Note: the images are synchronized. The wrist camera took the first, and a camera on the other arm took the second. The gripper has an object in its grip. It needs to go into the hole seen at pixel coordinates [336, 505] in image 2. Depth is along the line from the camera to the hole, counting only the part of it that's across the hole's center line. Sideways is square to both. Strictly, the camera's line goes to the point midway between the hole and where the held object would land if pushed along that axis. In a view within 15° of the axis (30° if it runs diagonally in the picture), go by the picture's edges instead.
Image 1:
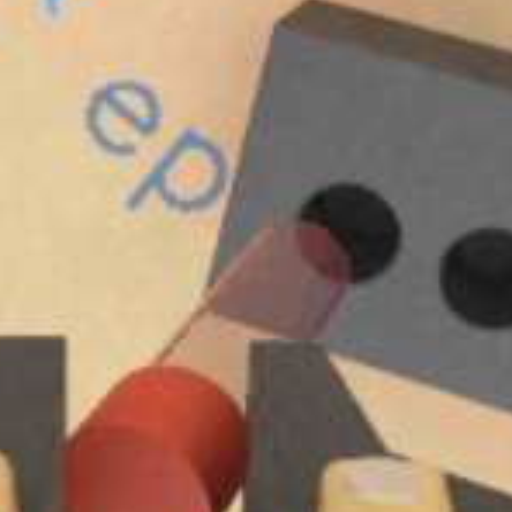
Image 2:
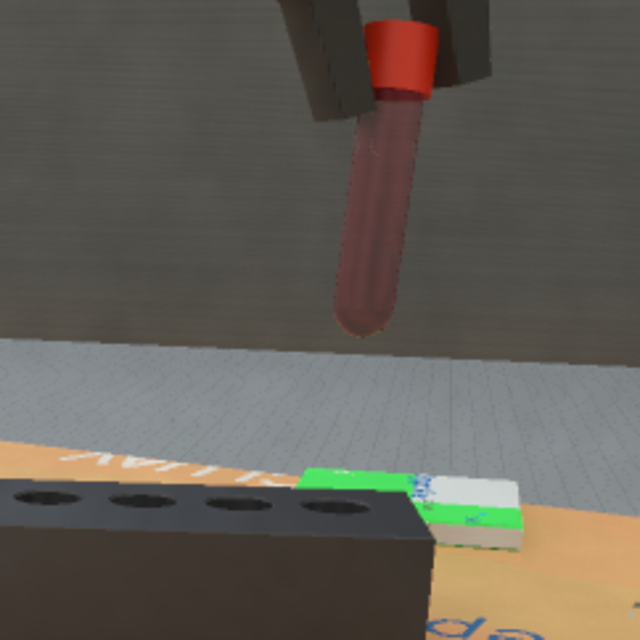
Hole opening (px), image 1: (346, 235)
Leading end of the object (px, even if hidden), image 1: (308, 254)
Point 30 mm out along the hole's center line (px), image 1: (300, 322)
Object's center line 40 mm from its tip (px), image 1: (162, 456)
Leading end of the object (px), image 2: (359, 336)
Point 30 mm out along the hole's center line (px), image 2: (349, 333)
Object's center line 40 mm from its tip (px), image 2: (394, 75)
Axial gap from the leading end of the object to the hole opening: 30 mm
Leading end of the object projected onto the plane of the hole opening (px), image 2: (345, 514)
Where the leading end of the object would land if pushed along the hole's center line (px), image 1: (353, 176)

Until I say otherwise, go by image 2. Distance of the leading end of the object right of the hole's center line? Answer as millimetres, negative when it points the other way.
2

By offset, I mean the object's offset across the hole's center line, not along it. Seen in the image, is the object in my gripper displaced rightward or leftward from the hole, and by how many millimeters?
Rightward, 2 mm

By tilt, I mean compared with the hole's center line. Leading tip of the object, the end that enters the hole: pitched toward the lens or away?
Toward the lens

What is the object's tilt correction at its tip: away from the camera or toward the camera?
The tip needs 7° away from the camera.

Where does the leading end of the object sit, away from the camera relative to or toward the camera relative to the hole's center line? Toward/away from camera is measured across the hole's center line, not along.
Toward

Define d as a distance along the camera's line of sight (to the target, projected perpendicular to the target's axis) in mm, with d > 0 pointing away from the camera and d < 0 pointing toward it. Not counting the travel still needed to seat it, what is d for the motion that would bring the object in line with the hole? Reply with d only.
7

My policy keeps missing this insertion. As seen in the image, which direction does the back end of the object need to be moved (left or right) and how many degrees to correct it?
Left, 3 degrees

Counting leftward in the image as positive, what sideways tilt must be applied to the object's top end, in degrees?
3°

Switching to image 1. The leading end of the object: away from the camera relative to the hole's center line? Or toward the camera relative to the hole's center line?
Toward

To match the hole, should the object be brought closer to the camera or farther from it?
Farther
